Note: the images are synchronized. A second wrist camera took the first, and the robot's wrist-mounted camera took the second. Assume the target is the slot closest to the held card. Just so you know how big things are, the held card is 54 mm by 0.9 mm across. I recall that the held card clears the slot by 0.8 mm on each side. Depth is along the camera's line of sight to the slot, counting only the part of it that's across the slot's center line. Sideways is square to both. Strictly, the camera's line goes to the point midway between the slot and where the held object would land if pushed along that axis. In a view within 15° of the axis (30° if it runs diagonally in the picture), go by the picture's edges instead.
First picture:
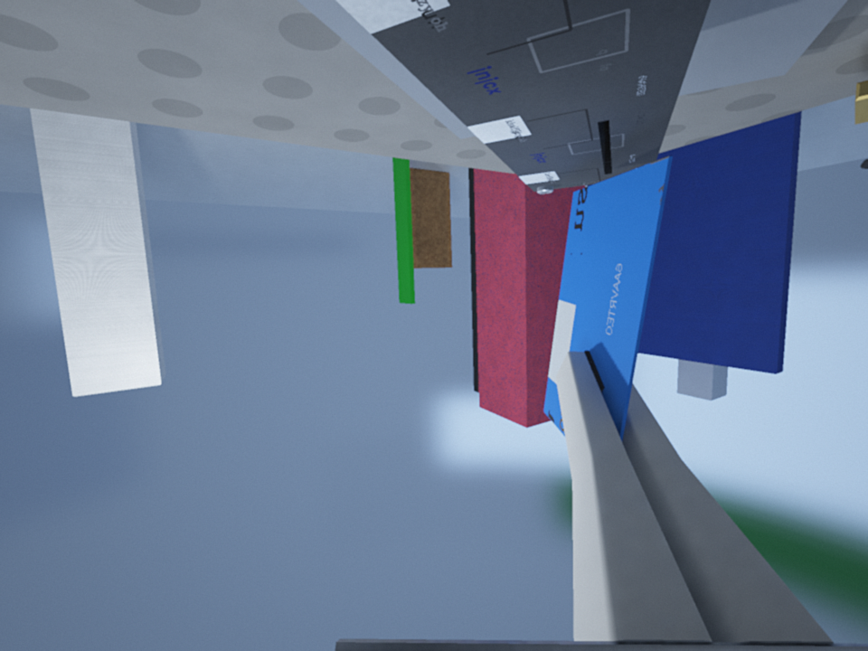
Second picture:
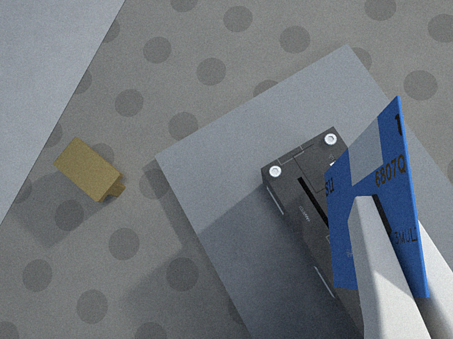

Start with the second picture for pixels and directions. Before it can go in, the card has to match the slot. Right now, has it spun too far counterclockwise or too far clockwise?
clockwise

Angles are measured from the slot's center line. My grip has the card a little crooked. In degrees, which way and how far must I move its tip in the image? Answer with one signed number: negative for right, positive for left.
-6°

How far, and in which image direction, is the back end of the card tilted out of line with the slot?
6° to the right

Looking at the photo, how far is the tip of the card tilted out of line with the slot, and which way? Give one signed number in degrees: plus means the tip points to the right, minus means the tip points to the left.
-6°

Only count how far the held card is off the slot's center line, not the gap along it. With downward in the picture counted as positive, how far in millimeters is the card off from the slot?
+1.9 mm

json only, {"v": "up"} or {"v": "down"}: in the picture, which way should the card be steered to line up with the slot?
{"v": "up"}

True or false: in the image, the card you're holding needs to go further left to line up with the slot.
False

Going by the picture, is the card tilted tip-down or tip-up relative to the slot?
tip-down

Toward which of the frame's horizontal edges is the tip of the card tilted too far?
Toward the bottom edge
